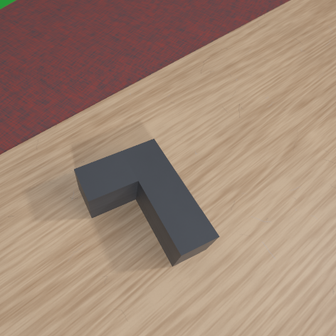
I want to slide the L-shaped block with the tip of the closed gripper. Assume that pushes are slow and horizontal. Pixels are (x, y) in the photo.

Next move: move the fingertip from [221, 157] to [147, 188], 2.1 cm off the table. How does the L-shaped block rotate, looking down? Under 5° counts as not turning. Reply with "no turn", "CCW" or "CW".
no turn

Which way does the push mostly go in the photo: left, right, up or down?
left
